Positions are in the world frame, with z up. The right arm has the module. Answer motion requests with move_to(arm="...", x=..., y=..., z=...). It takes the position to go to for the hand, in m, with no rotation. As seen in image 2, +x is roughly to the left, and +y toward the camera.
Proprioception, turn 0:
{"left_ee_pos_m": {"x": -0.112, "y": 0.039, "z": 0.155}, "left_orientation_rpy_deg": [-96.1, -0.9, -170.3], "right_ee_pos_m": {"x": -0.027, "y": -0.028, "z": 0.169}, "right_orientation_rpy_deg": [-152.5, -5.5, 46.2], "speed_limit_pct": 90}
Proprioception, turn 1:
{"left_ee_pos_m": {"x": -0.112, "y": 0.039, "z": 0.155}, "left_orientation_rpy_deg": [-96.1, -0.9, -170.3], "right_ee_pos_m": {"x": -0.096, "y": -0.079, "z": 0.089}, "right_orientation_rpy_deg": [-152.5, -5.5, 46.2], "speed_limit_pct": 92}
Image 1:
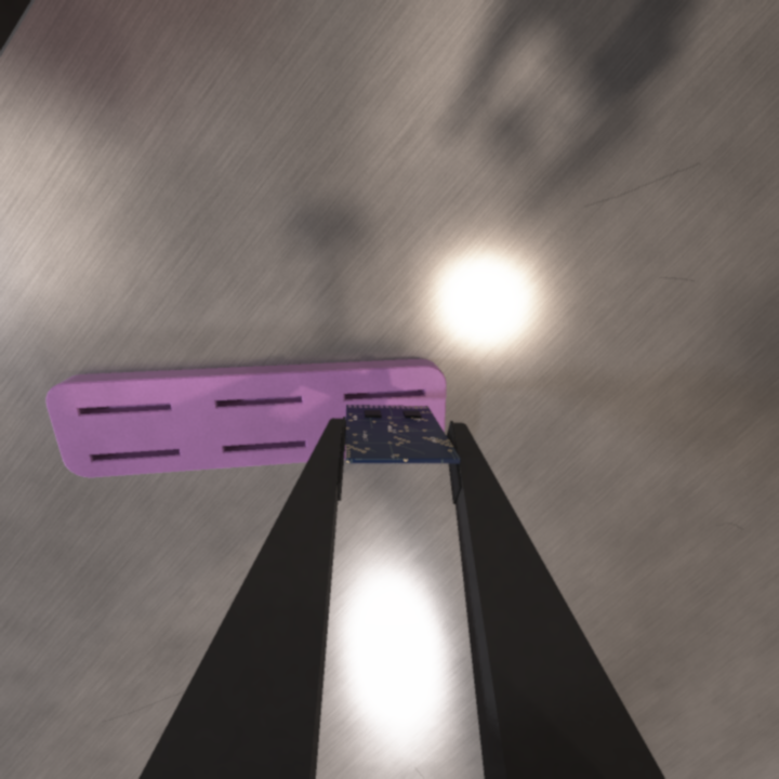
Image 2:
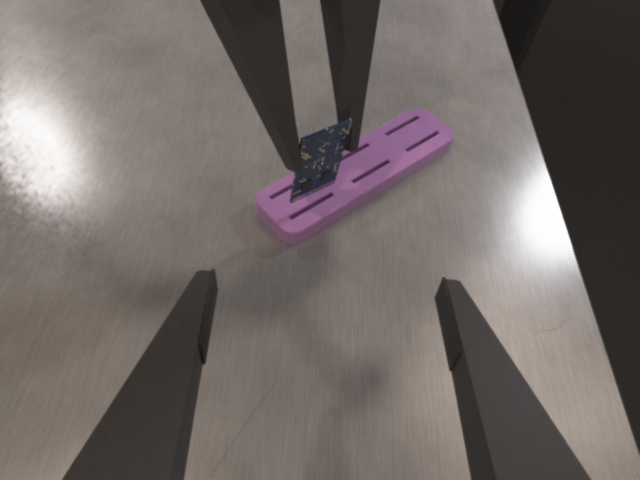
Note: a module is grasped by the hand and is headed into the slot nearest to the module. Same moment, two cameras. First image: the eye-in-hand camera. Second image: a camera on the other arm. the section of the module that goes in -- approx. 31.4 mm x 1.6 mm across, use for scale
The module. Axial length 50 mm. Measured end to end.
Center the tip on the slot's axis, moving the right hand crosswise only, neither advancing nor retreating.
move_to(arm="right", x=-0.097, y=-0.078, z=0.089)
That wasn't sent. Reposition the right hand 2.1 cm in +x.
move_to(arm="right", x=-0.075, y=-0.079, z=0.089)
